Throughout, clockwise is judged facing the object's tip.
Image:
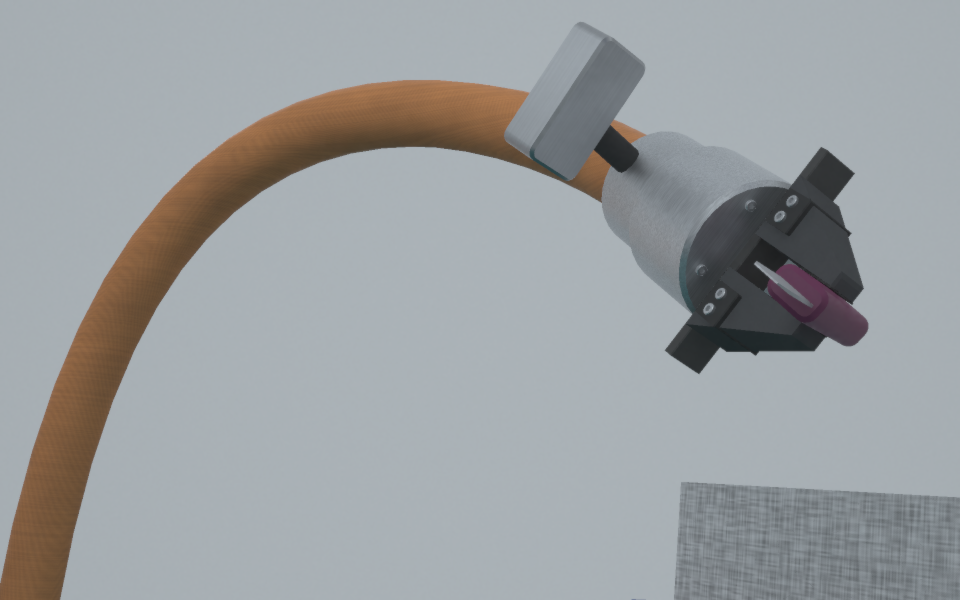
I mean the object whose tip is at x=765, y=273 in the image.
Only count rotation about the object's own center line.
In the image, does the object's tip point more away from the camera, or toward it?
Toward
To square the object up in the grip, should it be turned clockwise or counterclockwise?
Counterclockwise
